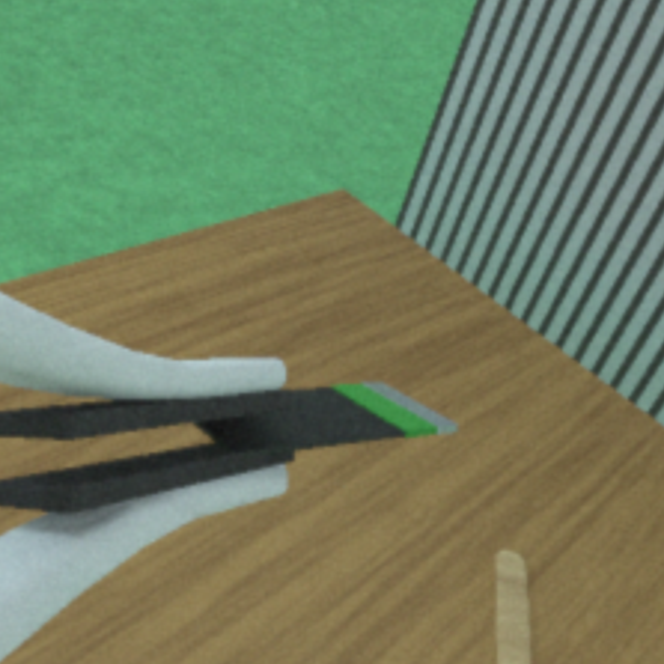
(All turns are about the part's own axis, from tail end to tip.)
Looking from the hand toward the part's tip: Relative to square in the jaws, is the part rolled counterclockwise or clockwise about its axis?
Clockwise
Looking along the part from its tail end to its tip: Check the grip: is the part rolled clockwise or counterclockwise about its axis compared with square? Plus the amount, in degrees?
19° clockwise
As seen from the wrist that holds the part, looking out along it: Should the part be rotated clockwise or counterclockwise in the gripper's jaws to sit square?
Counterclockwise
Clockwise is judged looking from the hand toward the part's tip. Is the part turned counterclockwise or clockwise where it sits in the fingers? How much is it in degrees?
19° clockwise
